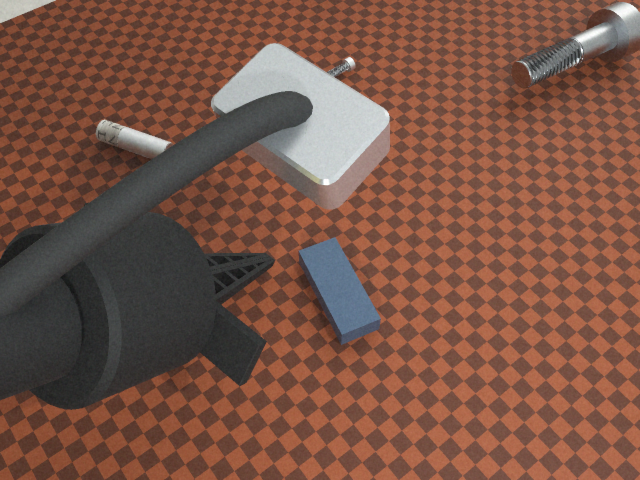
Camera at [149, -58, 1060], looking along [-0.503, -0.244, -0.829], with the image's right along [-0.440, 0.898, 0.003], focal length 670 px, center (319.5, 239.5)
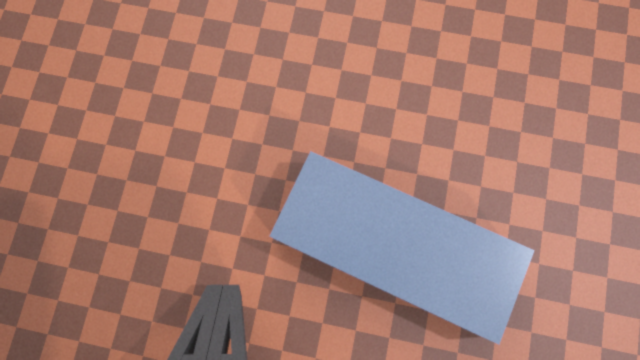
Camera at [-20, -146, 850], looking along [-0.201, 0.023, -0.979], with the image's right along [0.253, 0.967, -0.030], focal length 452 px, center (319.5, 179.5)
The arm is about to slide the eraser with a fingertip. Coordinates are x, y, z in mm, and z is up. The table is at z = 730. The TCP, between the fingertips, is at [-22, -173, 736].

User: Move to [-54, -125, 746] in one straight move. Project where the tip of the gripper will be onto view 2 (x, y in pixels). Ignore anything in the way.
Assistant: [378, 107]

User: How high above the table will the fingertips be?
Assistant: 16 mm

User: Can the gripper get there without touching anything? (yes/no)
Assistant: no

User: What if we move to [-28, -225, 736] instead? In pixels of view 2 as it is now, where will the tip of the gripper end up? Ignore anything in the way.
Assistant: [14, 320]
